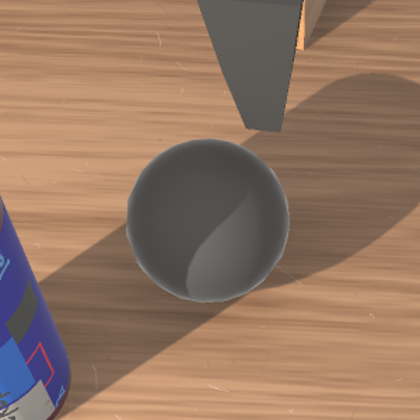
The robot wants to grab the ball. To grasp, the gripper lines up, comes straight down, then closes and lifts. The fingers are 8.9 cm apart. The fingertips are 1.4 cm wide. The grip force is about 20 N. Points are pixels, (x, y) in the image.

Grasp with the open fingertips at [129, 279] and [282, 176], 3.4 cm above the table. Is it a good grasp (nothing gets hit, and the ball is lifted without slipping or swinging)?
Yes.
